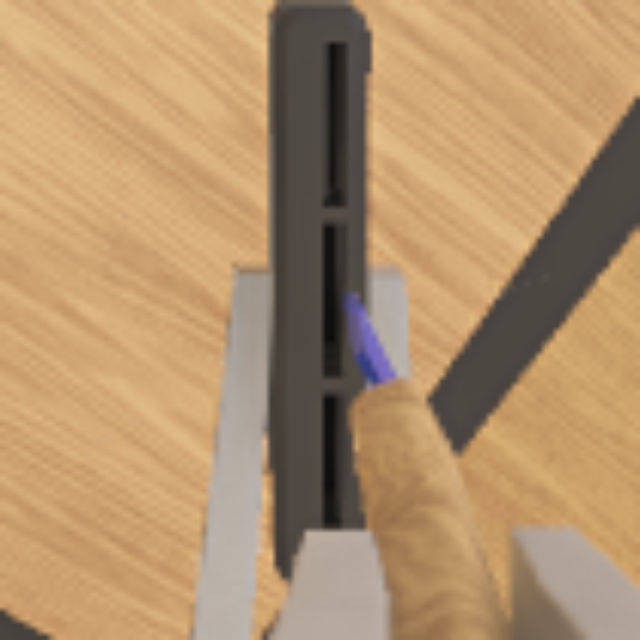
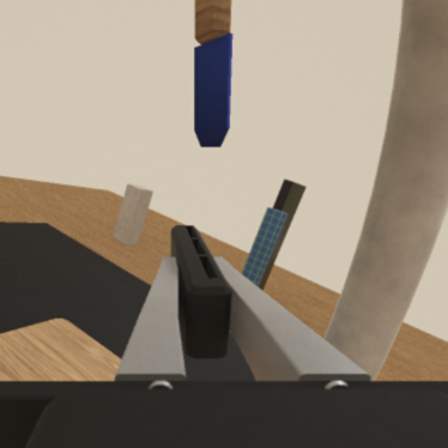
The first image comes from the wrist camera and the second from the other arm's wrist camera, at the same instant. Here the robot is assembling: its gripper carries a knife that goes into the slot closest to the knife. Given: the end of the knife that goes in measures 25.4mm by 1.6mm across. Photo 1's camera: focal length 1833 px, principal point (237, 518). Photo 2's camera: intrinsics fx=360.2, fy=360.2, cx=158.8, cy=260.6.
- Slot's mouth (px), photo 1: (334, 301)
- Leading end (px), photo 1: (383, 355)
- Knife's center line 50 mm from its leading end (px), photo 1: (406, 453)
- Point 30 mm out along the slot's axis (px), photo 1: (346, 341)
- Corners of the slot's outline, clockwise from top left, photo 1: (324, 223), (346, 223), (345, 376), (323, 376)
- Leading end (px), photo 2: (210, 147)
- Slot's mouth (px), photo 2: (198, 246)
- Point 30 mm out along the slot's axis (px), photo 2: (200, 185)
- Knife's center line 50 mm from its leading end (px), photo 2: (212, 23)
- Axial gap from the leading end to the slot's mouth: 47.5 mm
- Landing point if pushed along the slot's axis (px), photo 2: (206, 245)
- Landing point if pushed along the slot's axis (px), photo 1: (359, 288)
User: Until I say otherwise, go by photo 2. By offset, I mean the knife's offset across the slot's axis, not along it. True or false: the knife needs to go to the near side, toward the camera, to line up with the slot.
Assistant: True
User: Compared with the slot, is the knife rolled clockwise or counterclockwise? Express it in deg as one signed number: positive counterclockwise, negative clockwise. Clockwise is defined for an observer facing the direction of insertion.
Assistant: +27
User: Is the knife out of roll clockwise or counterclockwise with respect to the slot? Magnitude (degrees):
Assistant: Counterclockwise, 27 degrees
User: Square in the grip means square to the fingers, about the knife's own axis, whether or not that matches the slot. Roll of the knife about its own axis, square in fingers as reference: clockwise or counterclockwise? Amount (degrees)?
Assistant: Counterclockwise, 27 degrees
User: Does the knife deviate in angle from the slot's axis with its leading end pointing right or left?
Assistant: Right
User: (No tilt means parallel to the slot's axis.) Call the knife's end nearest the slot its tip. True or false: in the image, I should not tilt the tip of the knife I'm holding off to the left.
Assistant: False
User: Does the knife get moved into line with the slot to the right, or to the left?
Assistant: left
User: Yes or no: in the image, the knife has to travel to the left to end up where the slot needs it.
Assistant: Yes
